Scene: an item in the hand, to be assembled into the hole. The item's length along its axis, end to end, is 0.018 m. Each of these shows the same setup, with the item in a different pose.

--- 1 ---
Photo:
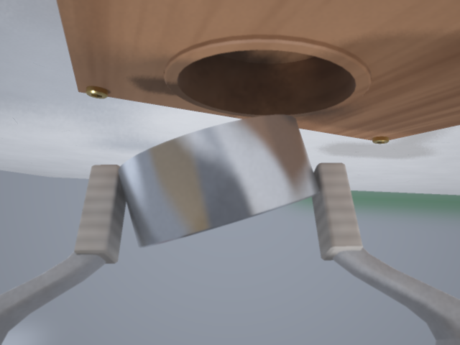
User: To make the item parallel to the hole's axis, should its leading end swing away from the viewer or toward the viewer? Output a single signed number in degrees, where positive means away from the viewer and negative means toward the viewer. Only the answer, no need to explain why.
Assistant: 1

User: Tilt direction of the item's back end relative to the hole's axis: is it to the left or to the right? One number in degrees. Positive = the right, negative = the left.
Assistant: 21
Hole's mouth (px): (264, 90)

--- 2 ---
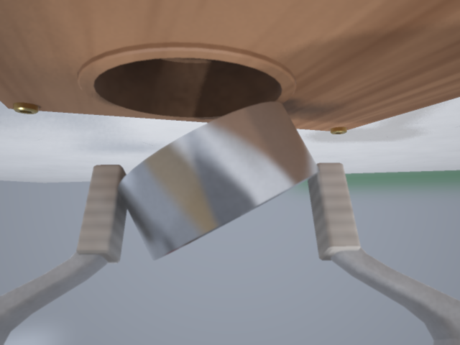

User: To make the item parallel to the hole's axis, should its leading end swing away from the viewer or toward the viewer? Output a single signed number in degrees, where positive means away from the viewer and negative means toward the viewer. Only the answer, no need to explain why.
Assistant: -5

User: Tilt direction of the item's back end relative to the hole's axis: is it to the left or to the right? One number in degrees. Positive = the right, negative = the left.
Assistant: 27
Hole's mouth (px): (190, 95)

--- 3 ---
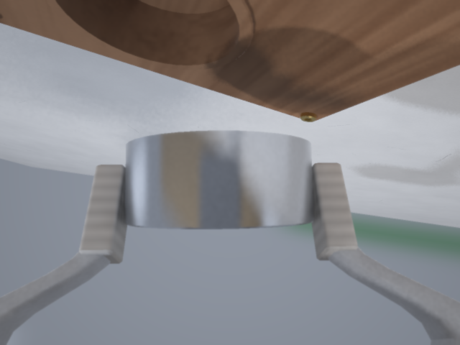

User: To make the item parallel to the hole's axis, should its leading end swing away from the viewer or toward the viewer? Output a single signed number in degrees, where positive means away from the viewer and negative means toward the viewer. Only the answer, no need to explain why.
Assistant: 3

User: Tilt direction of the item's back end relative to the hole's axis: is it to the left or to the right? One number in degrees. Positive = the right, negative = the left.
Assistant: 11
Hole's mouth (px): (148, 18)

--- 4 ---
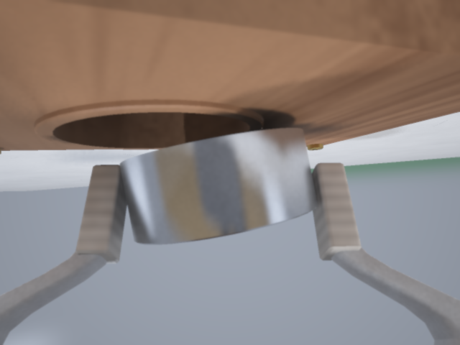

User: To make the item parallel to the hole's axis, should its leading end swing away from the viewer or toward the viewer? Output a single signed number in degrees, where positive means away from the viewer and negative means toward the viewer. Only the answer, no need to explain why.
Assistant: 2

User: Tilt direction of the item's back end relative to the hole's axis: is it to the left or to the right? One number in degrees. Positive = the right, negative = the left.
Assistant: 7
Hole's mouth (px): (157, 134)

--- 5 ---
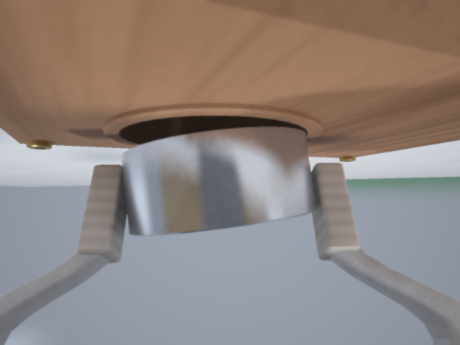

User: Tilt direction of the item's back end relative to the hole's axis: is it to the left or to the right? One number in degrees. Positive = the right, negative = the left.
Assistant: 7
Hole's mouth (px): (214, 138)

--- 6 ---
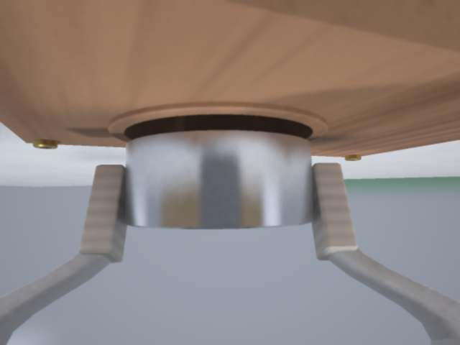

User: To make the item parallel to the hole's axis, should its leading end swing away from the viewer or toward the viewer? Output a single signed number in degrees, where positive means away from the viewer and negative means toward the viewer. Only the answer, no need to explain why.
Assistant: 0

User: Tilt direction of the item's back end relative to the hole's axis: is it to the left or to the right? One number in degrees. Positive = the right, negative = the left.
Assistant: 0
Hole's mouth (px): (219, 137)
